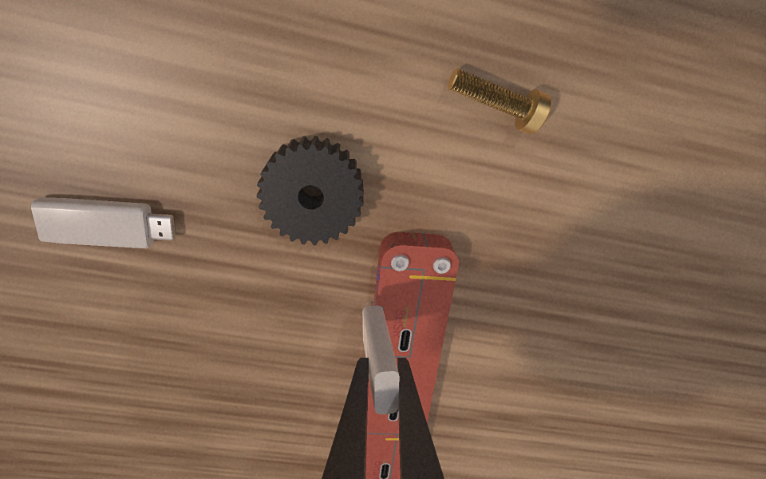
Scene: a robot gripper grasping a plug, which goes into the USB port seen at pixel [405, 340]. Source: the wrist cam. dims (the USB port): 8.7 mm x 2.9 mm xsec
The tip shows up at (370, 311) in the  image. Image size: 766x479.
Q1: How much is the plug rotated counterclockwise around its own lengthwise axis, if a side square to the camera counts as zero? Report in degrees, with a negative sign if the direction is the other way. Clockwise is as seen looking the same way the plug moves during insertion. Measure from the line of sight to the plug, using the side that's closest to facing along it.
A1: -9
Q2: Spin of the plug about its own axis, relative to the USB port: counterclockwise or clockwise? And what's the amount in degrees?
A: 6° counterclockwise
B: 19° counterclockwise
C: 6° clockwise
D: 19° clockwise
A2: A
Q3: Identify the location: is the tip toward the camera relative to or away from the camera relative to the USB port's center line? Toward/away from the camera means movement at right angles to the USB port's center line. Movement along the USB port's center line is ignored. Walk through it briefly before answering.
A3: Tip at (370, 311), USB port at (405, 340)
Gap along the axis ≈ 2.4 mm
Pushed straight in, it lands at (369, 307)
Its miss has a component of 37.1 px toward the camera
Scale that way ≈ 2.51 px/mm
Offset = 37.1 / 2.51 = 14.8 mm
So: toward
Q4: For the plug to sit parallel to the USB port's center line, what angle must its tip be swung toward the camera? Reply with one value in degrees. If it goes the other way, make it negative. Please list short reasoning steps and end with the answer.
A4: If it were straight, the plug would be seen about 35° from end-on
It's seen about 32° from end-on
Its rear end leans 35 - 32 = 3° toward the camera, so its tip points away from the camera
So: 3
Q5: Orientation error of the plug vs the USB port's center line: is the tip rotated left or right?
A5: left
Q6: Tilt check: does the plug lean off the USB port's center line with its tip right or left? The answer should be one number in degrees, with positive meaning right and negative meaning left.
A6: -4
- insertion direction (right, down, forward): [-0.06, -0.43, 0.90]
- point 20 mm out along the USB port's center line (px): (412, 383)
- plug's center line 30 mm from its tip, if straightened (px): (374, 380)
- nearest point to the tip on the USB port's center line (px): (405, 345)
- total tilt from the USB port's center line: 5°
